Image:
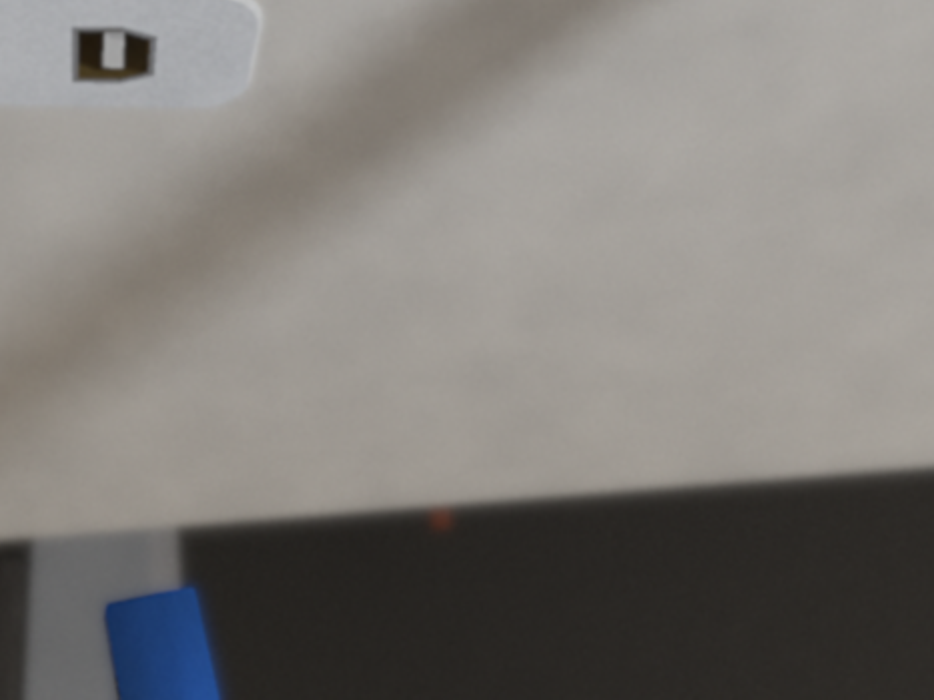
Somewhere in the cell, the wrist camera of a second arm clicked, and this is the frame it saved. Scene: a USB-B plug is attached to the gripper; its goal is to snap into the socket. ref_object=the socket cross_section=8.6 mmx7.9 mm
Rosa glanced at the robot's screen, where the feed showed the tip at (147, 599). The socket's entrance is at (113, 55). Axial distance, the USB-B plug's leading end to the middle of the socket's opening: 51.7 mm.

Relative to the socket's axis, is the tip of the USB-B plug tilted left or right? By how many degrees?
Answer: 12 deg left

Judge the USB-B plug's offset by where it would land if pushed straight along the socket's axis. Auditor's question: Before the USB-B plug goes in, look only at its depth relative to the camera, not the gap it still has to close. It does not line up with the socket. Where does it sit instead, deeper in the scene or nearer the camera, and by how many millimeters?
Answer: Deeper in the scene, 4.1 mm

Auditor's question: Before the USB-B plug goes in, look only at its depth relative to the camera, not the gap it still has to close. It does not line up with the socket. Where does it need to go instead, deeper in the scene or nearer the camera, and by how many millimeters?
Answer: Nearer the camera, 4.1 mm
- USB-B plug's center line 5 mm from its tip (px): (161, 672)
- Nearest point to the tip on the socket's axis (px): (116, 585)
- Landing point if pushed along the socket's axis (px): (135, 78)
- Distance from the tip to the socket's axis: 4.8 mm
